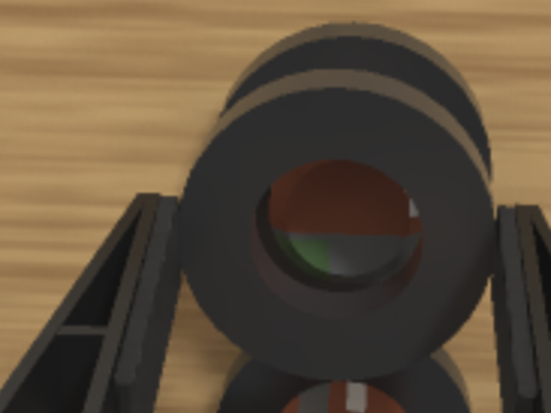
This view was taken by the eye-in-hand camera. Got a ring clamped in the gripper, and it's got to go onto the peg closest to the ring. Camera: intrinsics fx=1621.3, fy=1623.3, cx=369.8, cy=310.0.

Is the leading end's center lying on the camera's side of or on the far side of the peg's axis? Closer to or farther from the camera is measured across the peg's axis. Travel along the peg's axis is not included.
Camera's side
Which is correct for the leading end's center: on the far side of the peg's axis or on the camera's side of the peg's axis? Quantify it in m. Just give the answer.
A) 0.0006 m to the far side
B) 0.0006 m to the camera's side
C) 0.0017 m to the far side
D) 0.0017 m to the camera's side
D
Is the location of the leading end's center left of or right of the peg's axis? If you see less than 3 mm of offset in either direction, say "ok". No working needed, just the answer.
ok
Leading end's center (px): [339, 216]
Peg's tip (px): [347, 218]
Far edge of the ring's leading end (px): [330, 353]
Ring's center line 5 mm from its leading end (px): [337, 234]
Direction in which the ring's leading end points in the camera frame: [0.03, -0.44, 0.90]
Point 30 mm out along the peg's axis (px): [340, 329]
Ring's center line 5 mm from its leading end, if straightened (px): [337, 233]
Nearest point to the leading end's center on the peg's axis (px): [346, 230]
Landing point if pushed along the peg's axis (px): [340, 204]
